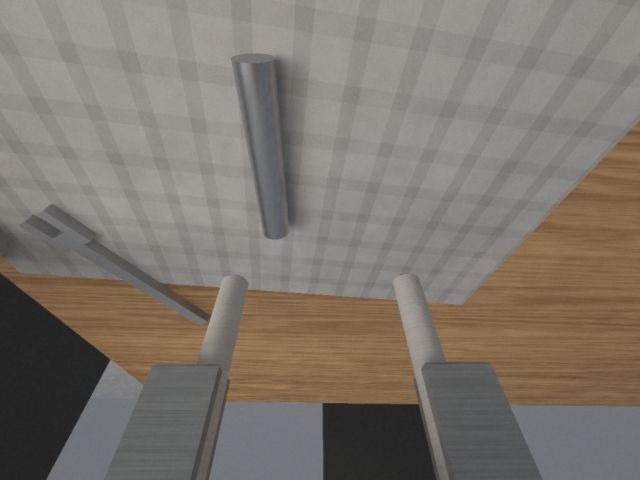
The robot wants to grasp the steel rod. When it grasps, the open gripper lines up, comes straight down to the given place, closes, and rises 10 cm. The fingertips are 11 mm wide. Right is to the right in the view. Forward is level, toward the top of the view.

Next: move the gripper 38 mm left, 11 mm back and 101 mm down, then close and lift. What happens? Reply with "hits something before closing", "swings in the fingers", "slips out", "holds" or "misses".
slips out

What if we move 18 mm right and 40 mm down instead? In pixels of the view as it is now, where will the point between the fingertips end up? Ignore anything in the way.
(353, 218)

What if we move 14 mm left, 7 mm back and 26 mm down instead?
(294, 246)

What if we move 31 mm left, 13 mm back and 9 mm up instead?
(250, 312)

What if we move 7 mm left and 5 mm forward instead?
(303, 271)
